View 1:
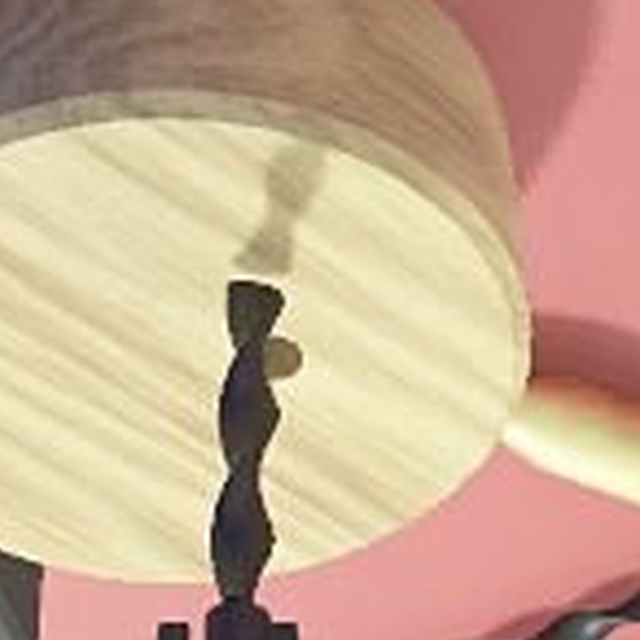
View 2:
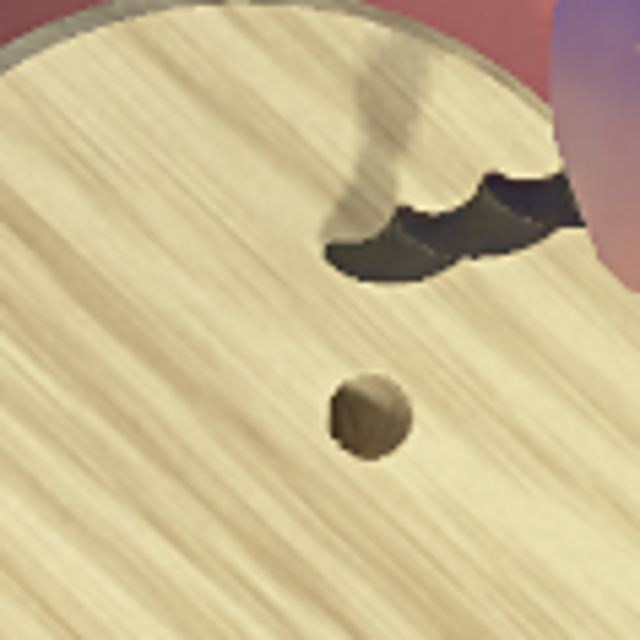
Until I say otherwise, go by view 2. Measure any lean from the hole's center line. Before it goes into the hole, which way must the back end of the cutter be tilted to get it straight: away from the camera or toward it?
The back end must be tilted 2° away from the camera.
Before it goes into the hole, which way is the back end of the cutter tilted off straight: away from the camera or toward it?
The back end is tilted 2° toward the camera.
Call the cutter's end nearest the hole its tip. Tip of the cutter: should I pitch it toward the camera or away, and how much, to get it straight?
Toward, 2°
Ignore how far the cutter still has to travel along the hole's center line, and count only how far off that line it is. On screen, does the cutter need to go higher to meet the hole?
No
